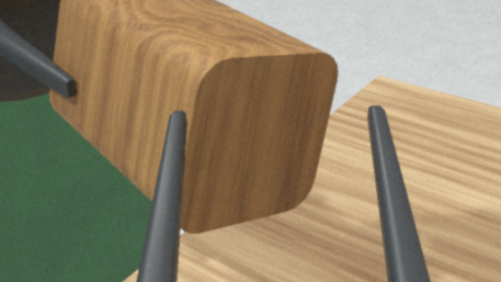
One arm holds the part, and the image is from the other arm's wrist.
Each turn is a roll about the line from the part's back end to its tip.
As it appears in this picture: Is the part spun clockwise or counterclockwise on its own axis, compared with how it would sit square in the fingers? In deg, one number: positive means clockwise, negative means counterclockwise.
15
